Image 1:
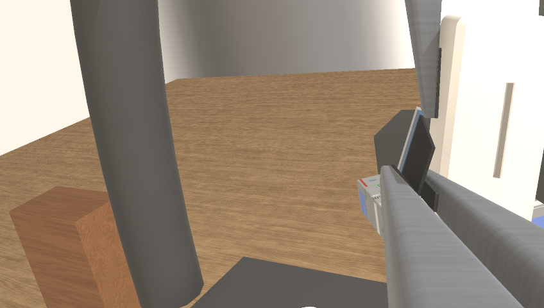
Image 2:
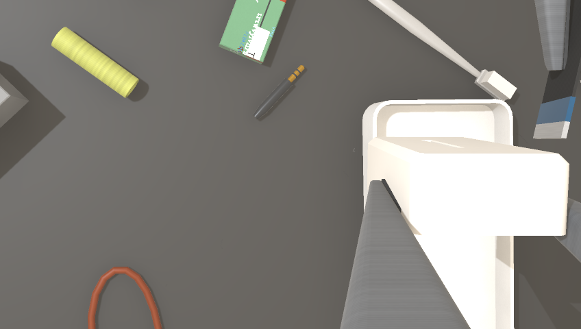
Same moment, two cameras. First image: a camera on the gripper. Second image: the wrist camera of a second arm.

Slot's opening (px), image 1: [503, 132]
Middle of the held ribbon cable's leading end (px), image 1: [404, 151]
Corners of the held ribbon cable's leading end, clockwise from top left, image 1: [416, 106], [420, 107], [393, 194], [389, 193]
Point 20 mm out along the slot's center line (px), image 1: [535, 151]
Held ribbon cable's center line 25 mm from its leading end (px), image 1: [410, 181]
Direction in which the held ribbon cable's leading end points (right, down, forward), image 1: [0.17, -0.31, 0.94]
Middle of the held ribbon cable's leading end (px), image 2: [548, 138]
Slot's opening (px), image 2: [440, 143]
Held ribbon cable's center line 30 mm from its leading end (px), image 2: [574, 24]
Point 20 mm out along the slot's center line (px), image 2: [443, 63]
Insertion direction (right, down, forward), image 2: [0.00, 0.99, 0.10]
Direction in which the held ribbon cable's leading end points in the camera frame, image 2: [-0.19, 0.98, 0.08]
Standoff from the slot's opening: 1 mm
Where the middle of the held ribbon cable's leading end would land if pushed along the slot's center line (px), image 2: [547, 142]
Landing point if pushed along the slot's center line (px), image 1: [403, 150]

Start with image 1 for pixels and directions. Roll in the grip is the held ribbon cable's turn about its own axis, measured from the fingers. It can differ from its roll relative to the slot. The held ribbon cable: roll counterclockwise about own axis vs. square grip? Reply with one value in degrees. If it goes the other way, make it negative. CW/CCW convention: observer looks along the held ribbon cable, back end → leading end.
-10

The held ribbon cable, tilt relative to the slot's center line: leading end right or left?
Right

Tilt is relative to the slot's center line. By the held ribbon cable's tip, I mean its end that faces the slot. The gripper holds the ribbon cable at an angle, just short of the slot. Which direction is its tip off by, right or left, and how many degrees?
Right, 11 degrees

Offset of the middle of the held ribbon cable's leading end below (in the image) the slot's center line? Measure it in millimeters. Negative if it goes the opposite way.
6

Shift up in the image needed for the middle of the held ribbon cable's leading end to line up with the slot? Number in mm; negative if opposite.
6

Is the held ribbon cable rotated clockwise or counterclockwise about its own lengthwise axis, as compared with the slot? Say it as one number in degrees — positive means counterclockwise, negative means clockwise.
-11

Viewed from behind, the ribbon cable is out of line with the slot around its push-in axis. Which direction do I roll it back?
Counterclockwise

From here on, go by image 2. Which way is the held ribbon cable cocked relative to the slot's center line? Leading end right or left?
Left

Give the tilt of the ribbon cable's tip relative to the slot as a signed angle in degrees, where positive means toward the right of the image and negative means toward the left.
-10°

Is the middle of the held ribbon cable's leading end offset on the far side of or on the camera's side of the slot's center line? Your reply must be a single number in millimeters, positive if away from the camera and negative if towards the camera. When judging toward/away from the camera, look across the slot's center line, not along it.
16
